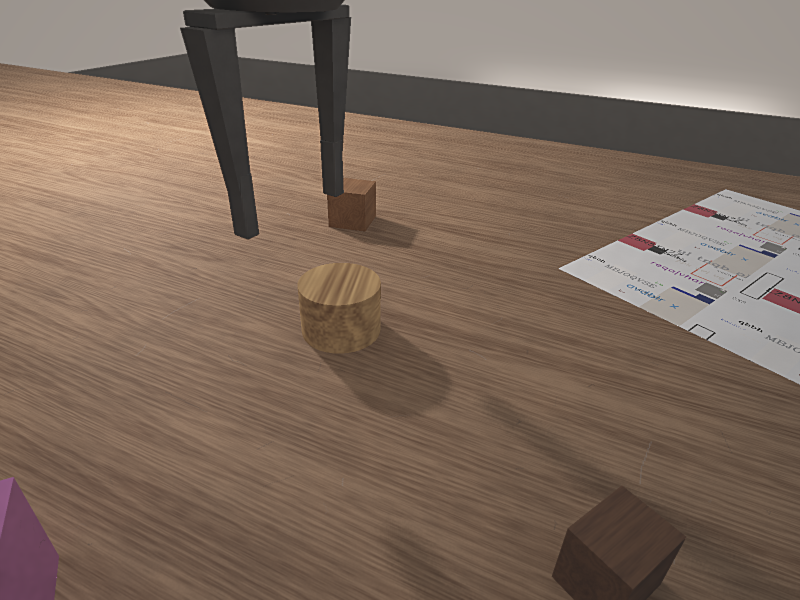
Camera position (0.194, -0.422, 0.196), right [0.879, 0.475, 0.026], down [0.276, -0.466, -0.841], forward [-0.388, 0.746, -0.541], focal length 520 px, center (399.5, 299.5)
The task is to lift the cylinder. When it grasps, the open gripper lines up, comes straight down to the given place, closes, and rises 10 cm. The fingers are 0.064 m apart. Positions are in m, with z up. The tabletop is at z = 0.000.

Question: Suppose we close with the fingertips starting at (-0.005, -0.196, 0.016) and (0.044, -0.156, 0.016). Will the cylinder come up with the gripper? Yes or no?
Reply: No
